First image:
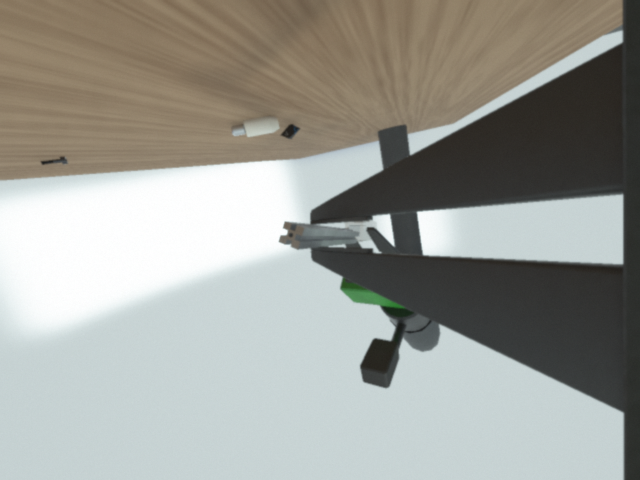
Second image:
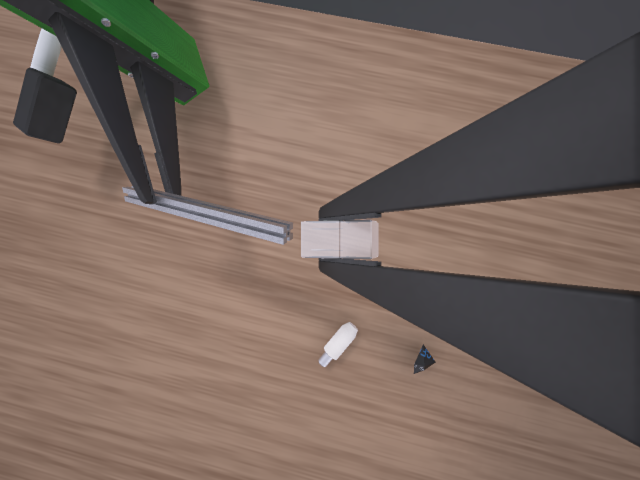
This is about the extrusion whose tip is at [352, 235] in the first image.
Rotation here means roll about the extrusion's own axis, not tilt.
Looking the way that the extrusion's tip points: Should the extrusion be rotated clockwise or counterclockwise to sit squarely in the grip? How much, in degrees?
Counterclockwise, 20 deg
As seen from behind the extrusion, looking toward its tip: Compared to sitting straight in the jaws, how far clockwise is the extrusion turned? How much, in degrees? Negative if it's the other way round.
+20
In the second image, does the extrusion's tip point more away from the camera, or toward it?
Toward
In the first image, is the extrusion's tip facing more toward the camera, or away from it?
Away
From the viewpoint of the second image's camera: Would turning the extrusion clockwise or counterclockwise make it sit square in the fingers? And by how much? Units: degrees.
Clockwise, 20 deg
